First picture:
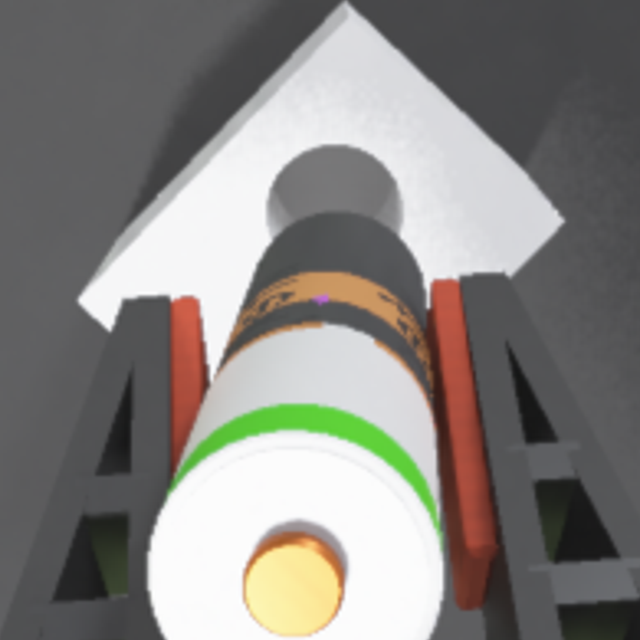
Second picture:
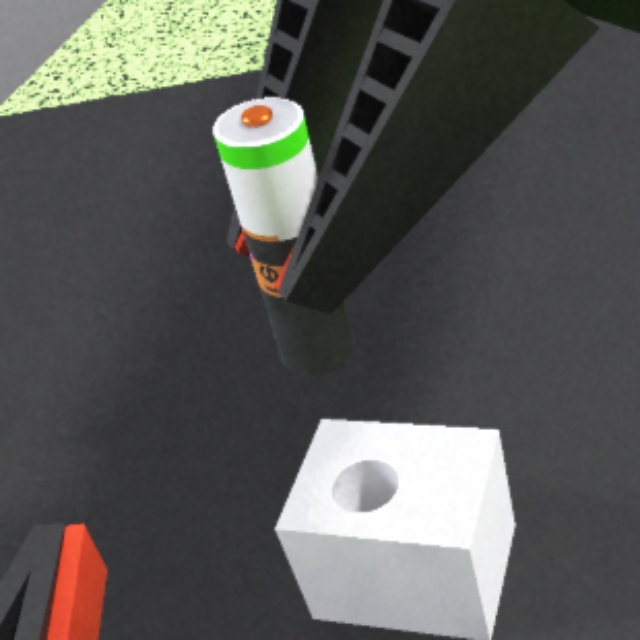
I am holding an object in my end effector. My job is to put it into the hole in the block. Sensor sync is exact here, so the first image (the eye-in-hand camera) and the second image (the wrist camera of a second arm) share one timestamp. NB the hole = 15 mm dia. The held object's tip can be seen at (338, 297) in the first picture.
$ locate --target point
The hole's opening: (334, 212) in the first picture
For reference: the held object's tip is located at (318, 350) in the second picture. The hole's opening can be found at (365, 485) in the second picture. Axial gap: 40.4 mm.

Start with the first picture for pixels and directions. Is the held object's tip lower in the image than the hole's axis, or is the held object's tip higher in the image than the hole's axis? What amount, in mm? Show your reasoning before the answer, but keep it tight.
Leading end at (338, 297), hole at (334, 212)
Gap along the axis ≈ 40.4 mm
Pushed straight in, it lands at (334, 205)
Its miss has a component of 7.7 px up in the image
Scale that way ≈ 9.2 px/mm
Offset = 7.7 / 9.2 = 0.8 mm
=> Higher, 0.8 mm
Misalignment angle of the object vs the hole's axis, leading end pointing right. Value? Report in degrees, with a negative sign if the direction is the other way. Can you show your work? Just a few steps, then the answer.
Leading end at (338, 297)
50 mm back along its center line: (294, 578)
If it were straight, that would be at (349, 552)
The difference has a component of 54.7 px left
At about 20.8 px/mm, that's 54.7 / 20.8 = 2.6 mm
Its back end leans asin(2.6 / 50) = 3° that way, so its leading end points right
=> +3
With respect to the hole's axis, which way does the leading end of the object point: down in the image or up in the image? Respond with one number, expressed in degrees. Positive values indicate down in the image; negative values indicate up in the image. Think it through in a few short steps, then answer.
Leading end at (338, 297)
50 mm back along its center line: (294, 578)
If it were straight, that would be at (349, 552)
The difference has a component of 27.2 px down in the image
At about 20.27 px/mm, that's 27.2 / 20.27 = 1.3 mm
Its back end leans asin(1.3 / 50) = 1° that way, so its leading end points up in the image
=> -1
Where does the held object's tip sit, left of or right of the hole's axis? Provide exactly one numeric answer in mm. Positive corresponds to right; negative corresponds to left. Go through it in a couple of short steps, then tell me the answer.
Leading end at (338, 297), hole at (334, 212)
Gap along the axis ≈ 40.4 mm
Pushed straight in, it lands at (334, 205)
Its miss has a component of 0.5 px left
Scale that way ≈ 9.3 px/mm
Offset = 0.5 / 9.3 = 0.1 mm
=> -0.1
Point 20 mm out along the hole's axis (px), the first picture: (336, 252)
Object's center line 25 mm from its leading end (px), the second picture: (291, 246)
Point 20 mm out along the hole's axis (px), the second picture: (345, 422)
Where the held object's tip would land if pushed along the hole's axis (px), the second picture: (362, 487)
